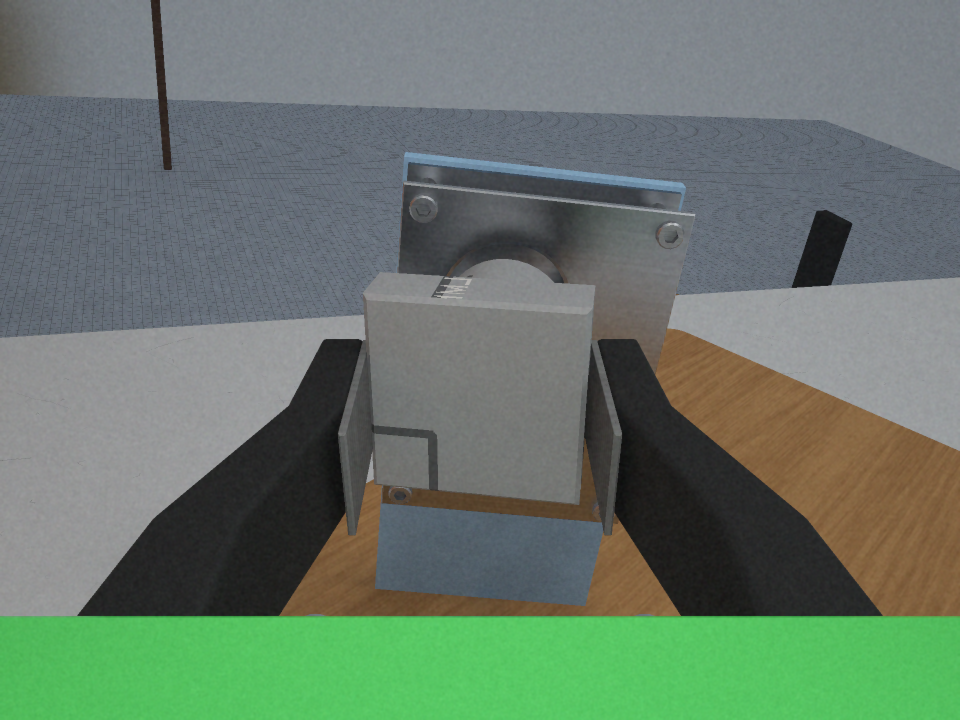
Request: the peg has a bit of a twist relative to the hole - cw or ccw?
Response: ccw
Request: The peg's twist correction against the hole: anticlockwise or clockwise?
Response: The twist correction is clockwise.
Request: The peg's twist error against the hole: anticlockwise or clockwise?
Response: The twist error is anticlockwise.
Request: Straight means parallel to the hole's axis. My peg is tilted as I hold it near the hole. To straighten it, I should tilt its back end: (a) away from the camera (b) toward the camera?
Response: a
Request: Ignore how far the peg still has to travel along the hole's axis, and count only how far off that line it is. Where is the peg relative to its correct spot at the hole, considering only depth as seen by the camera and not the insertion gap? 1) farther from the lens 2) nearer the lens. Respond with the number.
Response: 2
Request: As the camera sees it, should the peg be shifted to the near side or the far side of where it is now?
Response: the far side
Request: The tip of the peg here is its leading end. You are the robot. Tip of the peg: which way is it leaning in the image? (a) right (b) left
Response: a
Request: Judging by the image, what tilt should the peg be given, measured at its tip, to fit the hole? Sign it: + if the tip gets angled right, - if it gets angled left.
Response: -9.2°
